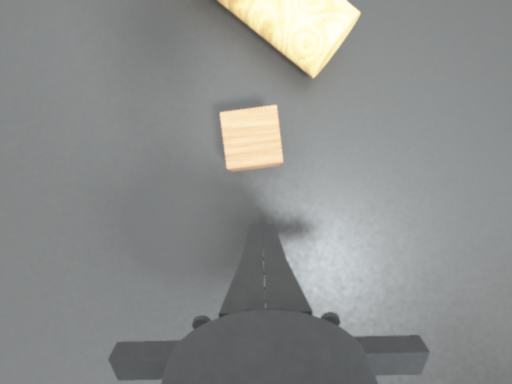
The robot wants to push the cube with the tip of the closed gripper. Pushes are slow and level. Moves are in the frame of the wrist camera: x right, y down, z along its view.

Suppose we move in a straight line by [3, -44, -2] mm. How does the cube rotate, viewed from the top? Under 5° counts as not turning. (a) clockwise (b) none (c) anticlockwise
c

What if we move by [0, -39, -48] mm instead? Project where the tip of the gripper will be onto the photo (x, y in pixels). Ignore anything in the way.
[266, 148]

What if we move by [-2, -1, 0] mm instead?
[259, 234]
